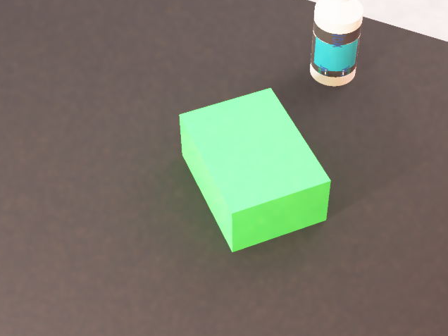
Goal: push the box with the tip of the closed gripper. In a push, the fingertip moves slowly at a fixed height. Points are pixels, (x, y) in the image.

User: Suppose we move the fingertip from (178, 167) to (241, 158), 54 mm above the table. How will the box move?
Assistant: It slides along with almost no turn.
